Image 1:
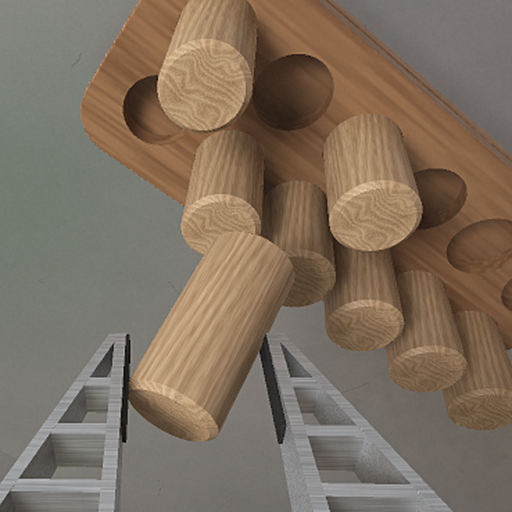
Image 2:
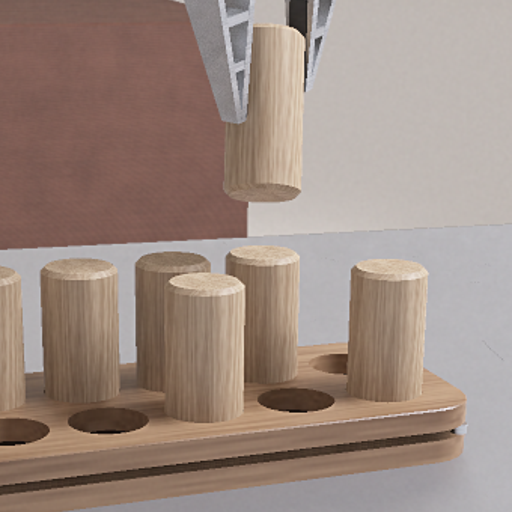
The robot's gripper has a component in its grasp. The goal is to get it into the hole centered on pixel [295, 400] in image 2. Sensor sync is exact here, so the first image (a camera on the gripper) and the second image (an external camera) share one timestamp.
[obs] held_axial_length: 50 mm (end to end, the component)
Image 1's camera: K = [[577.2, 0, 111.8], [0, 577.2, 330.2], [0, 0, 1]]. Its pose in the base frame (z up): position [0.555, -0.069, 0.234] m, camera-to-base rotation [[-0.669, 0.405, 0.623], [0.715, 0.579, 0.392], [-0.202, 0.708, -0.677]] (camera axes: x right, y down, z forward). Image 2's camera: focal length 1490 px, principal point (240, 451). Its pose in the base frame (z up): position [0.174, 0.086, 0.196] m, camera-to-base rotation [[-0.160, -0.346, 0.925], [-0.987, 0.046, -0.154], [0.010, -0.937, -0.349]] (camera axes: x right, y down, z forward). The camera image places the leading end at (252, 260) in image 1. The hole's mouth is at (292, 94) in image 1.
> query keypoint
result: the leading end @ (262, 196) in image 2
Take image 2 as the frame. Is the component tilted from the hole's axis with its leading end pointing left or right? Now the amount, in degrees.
0°
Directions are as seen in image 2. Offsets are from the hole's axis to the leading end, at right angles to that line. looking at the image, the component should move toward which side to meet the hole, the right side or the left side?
the right side
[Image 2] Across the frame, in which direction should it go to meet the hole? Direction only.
right
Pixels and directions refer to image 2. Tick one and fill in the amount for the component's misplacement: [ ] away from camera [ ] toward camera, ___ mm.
Away from camera, 16.4 mm
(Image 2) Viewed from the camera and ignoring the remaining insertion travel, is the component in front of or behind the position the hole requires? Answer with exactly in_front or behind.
behind
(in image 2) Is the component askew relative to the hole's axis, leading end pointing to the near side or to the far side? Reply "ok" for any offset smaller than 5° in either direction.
near side
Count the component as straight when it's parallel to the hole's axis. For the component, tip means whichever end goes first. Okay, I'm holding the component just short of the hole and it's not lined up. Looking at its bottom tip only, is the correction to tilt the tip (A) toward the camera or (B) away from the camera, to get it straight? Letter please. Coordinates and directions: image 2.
B
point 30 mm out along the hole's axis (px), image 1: (293, 141)
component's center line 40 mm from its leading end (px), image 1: (186, 382)
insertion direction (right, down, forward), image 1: [0.20, -0.71, 0.68]
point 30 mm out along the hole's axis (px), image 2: (298, 304)
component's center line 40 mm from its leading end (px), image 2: (265, 65)
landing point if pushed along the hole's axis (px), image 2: (259, 382)
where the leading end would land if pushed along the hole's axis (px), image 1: (259, 148)
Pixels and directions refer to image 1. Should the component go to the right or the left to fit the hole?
It should go to the right.
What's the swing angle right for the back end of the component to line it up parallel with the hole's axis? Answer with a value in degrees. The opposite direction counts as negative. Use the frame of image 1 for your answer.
20
